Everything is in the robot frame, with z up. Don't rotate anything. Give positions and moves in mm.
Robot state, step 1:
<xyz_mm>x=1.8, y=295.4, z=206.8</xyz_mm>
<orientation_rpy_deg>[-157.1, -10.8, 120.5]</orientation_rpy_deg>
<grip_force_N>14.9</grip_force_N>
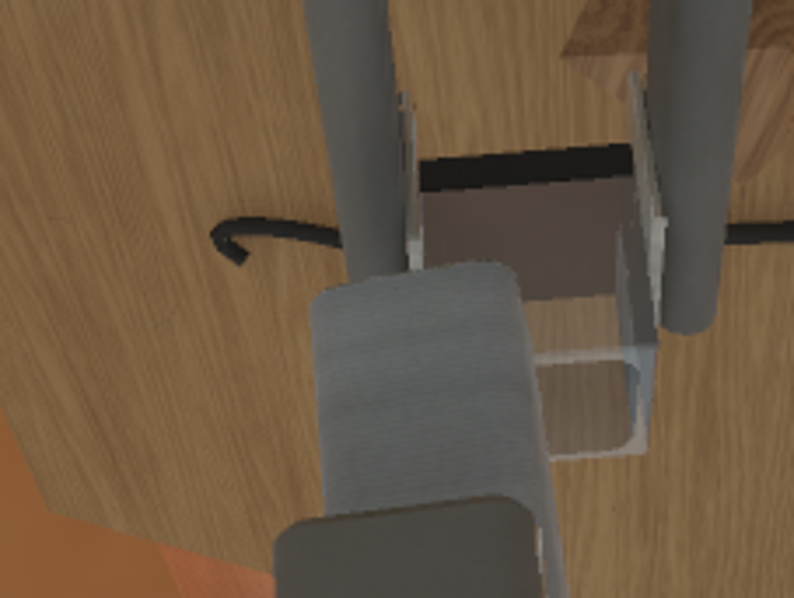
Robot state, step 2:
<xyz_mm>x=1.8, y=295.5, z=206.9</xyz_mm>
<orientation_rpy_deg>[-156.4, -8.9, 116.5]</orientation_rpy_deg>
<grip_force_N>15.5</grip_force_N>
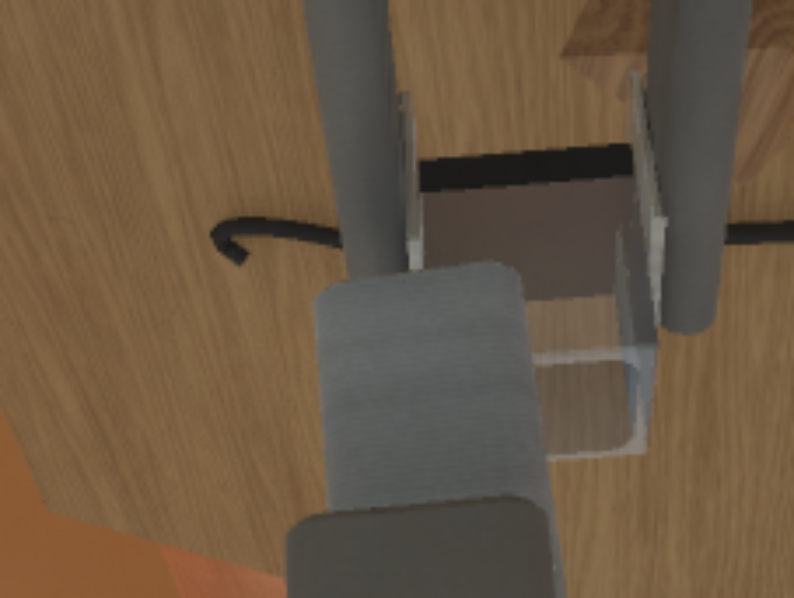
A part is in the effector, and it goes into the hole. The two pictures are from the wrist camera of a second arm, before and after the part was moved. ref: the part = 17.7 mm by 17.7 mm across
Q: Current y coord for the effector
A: 295.5 mm
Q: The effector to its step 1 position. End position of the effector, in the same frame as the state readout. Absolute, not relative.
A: x=1.8, y=295.4, z=206.8
